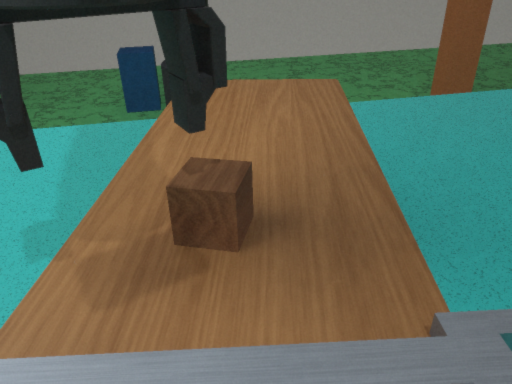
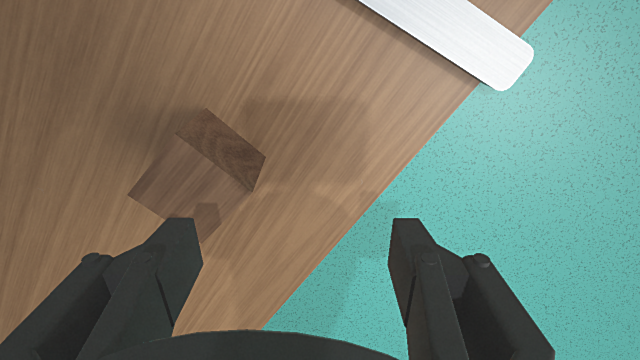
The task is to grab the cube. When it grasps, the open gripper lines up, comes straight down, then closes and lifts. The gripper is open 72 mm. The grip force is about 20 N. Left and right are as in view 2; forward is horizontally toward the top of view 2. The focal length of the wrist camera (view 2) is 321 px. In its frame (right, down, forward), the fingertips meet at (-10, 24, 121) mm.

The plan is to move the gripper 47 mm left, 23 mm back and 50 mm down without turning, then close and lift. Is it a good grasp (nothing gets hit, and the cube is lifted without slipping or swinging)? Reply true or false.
false
